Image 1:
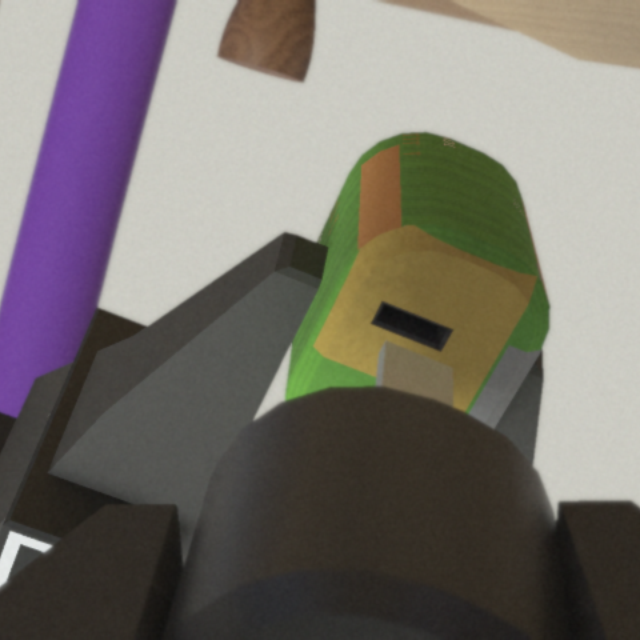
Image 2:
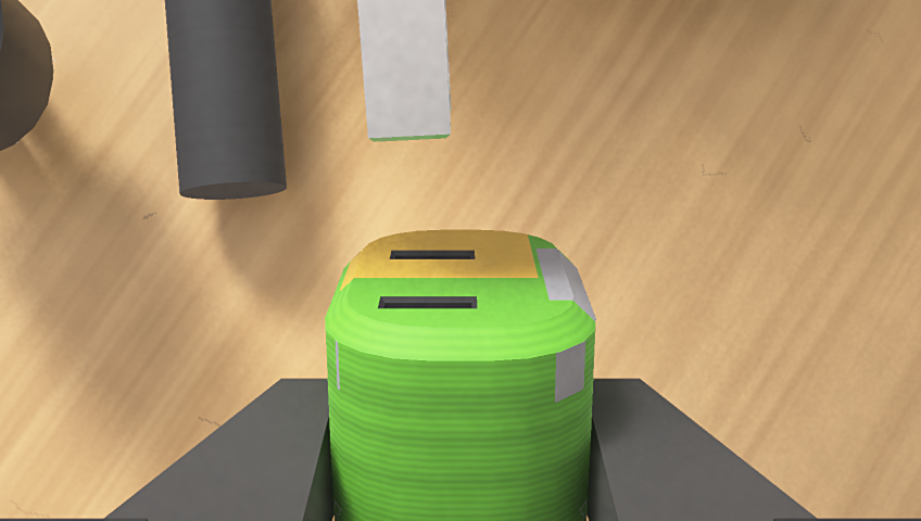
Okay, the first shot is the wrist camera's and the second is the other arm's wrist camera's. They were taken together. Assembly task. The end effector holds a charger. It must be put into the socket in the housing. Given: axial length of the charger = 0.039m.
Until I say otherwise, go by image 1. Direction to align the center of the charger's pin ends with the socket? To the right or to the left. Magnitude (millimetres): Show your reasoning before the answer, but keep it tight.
Tip at [385, 415], socket at [384, 377]
Gap along the axis ≈ 12.1 mm
Pushed straight in, it lands at [385, 346]
Its miss has a component of 1.0 px to the right
Scale that way ≈ 10.19 px/mm
Offset = 1.0 / 10.19 = 0.1 mm
So: 0.1 mm left
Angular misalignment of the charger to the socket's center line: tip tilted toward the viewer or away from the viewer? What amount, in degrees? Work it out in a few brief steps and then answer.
Tip at [385, 415]
20 mm back along its center line: [373, 560]
If it were straight, that would be at [385, 565]
The difference has a component of 4.6 px toward the viewer
At about 10.51 px/mm, that's 4.6 / 10.51 = 0.4 mm
Its tail end leans asin(0.4 / 20) = 1° that way, so its tip points away from the viewer
So: 1° away
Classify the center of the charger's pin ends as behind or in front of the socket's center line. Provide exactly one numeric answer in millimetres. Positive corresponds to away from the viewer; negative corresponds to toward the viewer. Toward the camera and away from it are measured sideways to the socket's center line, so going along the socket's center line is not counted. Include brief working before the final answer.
Image 1: tip at [385, 415], socket at [384, 377]
Image 2: tip at [413, 126], socket at [430, 276]
Let g be the gap along the axis, d the offset away from image 1's camera, and s the offset to the right in image 1
s ≈ 0.1 mm
In image 1 it looks 3.3 mm out along the axis: 0.53 g + 0.85 d = 3.3
In image 2 it looks 12.6 mm out along the axis: 0.95 g - 0.29 d + 0.12 s = 12.6
Solving: g = 12.1 mm, d = -3.7 mm
So: -3.7
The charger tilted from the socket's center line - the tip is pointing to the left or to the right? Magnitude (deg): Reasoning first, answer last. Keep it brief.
Tip at [385, 415]
20 mm back along its center line: [373, 560]
If it were straight, that would be at [385, 565]
The difference has a component of 11.8 px to the left
At about 13.57 px/mm, that's 11.8 / 13.57 = 0.9 mm
Its tail end leans asin(0.9 / 20) = 3° that way, so its tip points to the right
So: 3° right
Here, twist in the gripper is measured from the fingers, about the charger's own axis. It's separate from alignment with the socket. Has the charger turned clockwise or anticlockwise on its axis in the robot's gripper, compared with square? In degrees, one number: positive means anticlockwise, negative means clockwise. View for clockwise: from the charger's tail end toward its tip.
-24
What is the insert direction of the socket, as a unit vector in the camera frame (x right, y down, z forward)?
[0.04, -0.49, 0.87]
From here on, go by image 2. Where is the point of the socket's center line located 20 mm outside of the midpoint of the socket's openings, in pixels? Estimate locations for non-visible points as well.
[428, 31]
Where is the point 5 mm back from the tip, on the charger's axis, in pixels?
[409, 65]
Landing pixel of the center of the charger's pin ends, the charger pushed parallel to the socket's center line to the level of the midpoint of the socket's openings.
[415, 264]
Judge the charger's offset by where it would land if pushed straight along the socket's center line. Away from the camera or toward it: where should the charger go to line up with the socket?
Toward it
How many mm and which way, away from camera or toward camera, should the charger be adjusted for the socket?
3.4 mm toward the camera.
